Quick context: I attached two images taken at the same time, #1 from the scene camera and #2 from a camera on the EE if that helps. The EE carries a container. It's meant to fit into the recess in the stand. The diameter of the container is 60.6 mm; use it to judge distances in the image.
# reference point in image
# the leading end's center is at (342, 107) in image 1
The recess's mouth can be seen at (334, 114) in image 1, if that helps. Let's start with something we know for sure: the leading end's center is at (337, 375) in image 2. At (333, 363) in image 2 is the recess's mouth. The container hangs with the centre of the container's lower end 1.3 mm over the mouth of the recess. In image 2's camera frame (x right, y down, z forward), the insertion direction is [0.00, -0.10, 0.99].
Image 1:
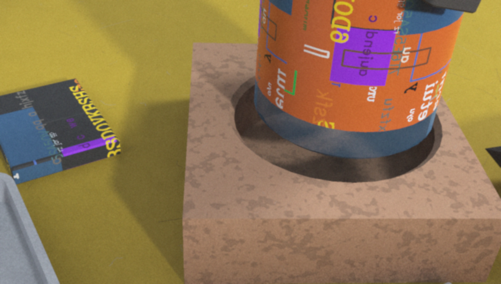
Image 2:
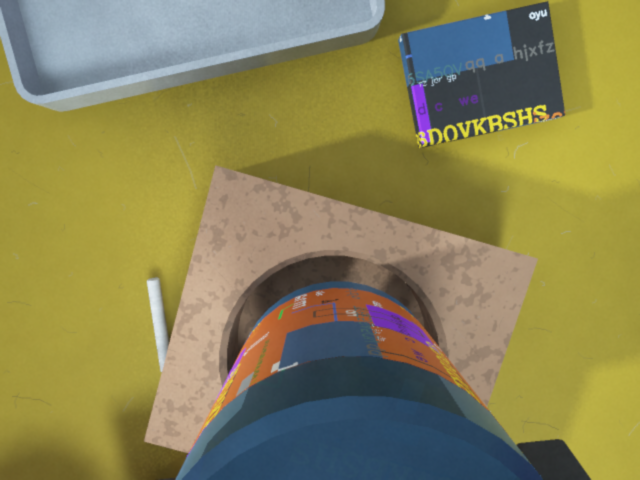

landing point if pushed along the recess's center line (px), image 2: (337, 373)
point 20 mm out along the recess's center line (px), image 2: (336, 393)
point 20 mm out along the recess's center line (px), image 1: (342, 62)
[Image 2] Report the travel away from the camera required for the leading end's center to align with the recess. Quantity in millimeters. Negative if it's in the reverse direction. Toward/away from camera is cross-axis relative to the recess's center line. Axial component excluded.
-3
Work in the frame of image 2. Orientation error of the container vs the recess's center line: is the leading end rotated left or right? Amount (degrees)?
0°
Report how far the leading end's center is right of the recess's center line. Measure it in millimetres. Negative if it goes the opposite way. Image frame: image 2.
1
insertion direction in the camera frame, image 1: [-0.05, 0.81, 0.59]
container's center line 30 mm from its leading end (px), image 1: (355, 27)
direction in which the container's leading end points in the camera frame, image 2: [0.00, -0.10, 0.99]
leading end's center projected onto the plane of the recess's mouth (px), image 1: (341, 110)
